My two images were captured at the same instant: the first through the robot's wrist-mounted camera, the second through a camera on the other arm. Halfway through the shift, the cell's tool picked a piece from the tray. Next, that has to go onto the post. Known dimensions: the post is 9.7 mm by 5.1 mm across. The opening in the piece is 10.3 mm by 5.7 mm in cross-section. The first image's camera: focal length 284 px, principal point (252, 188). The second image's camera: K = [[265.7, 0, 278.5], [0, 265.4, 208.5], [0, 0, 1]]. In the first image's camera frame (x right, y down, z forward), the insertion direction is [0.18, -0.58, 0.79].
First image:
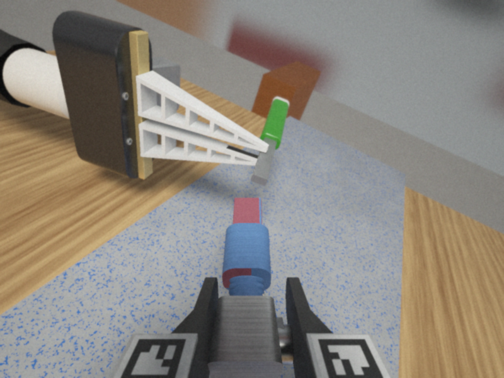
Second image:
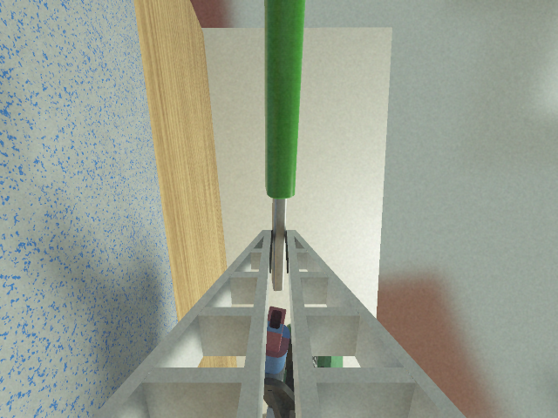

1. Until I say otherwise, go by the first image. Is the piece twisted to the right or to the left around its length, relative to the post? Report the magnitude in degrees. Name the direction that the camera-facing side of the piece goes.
left, 18°

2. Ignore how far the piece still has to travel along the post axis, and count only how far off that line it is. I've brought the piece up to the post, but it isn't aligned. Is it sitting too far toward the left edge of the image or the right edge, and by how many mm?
The left edge, 2.3 mm

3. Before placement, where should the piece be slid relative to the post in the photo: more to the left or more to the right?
It should be slid more to the right.

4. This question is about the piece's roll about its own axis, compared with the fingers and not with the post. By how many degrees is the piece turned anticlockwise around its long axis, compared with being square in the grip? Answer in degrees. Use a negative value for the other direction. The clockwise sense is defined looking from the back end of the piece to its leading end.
0

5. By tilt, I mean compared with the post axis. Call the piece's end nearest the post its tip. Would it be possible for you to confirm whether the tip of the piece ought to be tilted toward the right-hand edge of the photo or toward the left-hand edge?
It ought to be tilted toward the right-hand edge.

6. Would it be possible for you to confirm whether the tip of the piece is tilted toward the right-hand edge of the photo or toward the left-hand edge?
It is tilted toward the left-hand edge.

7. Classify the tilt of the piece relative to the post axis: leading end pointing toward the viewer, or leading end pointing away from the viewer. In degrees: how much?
toward, 3°

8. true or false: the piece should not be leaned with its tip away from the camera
false

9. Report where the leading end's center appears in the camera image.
(247, 203)

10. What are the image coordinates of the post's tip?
(259, 180)

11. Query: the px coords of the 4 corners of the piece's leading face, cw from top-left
(234, 197), (261, 197), (260, 209), (235, 209)

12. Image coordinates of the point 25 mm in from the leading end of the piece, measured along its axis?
(247, 241)

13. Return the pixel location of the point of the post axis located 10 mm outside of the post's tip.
(256, 190)

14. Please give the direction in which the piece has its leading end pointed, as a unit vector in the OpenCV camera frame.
[0.00, -0.67, 0.75]

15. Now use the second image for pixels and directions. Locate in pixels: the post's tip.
(277, 283)

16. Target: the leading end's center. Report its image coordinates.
(275, 319)

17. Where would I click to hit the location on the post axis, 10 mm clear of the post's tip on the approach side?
(276, 298)

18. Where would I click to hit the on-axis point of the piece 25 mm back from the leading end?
(272, 340)

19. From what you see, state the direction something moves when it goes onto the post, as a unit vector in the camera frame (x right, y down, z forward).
[0.02, -0.88, -0.47]

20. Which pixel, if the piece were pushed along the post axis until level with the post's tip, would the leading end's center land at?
(276, 287)

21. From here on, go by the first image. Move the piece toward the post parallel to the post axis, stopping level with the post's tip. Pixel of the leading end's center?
(255, 179)

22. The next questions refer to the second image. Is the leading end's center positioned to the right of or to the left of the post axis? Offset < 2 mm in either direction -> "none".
none
